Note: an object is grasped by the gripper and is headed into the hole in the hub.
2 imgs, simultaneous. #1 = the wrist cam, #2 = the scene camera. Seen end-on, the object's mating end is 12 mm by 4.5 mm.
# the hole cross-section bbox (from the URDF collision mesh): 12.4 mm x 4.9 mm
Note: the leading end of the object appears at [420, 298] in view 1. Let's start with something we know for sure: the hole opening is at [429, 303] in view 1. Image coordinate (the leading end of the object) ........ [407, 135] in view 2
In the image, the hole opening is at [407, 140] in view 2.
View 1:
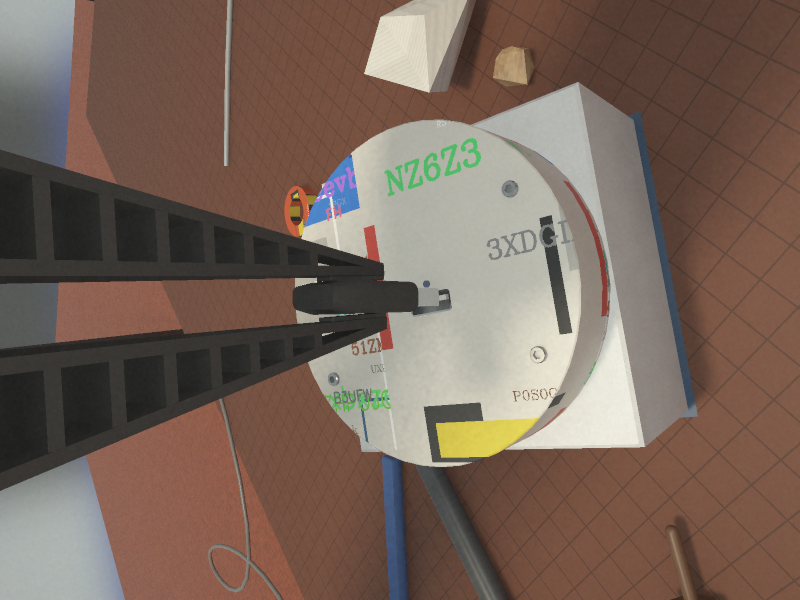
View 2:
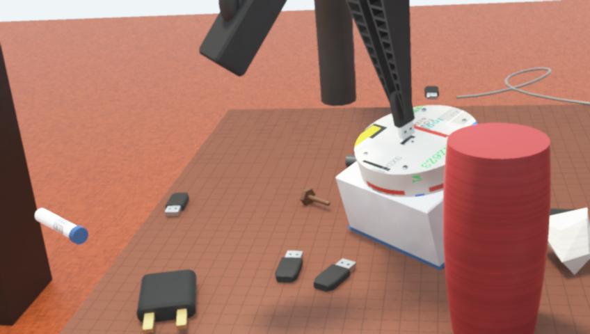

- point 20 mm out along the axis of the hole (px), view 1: [383, 306]
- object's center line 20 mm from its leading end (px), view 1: [370, 297]
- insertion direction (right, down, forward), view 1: [0.60, -0.04, 0.80]
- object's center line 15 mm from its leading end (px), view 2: [404, 118]
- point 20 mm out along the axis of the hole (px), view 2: [402, 117]
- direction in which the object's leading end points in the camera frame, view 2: [0.24, 0.80, 0.54]
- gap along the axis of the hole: 4.9 mm
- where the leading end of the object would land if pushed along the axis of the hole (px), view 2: [408, 141]
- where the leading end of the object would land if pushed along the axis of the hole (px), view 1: [430, 297]

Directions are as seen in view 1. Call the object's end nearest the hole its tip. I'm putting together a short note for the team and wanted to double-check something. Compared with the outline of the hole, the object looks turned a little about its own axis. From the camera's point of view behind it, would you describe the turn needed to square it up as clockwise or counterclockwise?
Counterclockwise

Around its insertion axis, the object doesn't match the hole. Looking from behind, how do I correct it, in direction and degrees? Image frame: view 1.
Counter-clockwise by 7°

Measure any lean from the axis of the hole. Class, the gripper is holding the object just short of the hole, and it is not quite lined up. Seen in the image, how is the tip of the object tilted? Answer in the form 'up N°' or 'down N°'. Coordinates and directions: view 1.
down 2°

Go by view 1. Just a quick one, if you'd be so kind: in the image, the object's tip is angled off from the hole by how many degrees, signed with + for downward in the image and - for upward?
+2°

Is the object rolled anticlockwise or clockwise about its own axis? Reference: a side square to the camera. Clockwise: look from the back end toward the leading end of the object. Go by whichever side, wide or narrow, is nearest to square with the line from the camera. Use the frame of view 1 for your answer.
anticlockwise

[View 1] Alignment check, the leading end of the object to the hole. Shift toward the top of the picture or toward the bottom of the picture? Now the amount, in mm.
down, 1.5 mm
